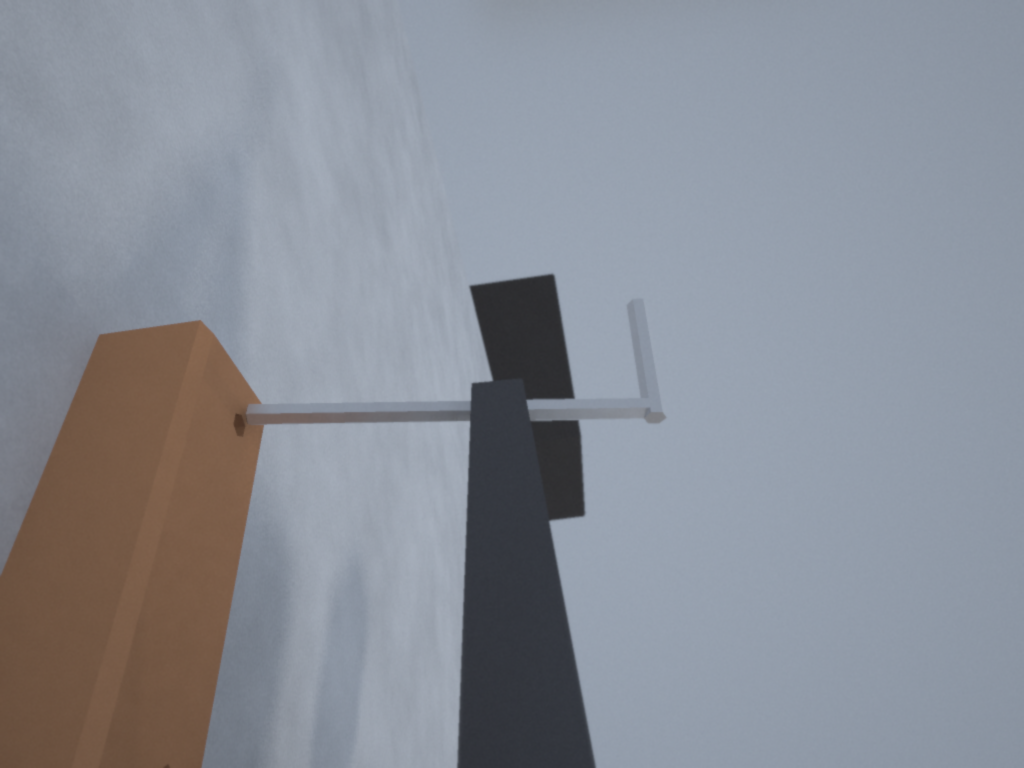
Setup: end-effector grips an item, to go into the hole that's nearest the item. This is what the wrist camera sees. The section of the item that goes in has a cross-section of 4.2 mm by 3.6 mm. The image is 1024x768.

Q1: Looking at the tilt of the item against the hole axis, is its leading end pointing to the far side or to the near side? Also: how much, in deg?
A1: 2 deg to the near side

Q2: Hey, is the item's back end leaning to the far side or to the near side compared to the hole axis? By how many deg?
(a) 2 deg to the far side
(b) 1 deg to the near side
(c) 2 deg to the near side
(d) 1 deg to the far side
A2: a

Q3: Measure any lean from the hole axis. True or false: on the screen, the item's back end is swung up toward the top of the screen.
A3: False

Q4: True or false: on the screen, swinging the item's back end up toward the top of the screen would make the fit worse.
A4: False

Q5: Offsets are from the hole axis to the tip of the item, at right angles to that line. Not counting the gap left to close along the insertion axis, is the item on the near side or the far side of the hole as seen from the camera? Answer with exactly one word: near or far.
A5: far

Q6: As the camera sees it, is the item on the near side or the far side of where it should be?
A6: the far side

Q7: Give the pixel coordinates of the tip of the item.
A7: x=249, y=414

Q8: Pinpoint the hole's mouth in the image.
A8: x=239, y=425

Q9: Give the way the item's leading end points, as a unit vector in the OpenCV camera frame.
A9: [-1.00, 0.02, 0.00]

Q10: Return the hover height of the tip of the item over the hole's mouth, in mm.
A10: 1

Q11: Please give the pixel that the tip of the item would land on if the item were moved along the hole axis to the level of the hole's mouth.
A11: x=241, y=415
